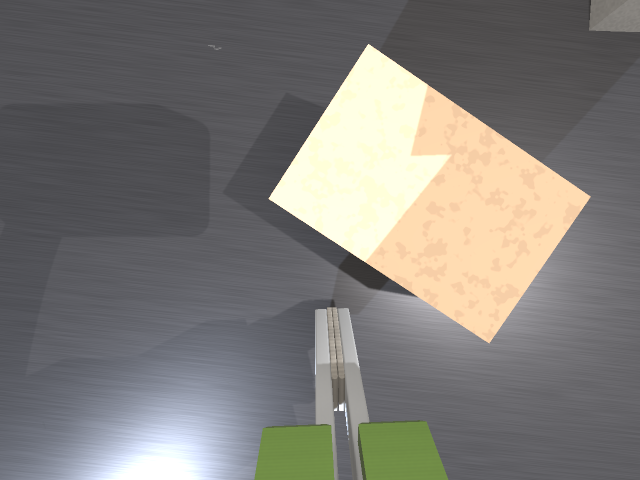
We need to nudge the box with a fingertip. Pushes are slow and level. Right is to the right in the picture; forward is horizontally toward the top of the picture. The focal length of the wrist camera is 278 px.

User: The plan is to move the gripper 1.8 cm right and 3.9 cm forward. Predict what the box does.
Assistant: It slides along with almost no turn.
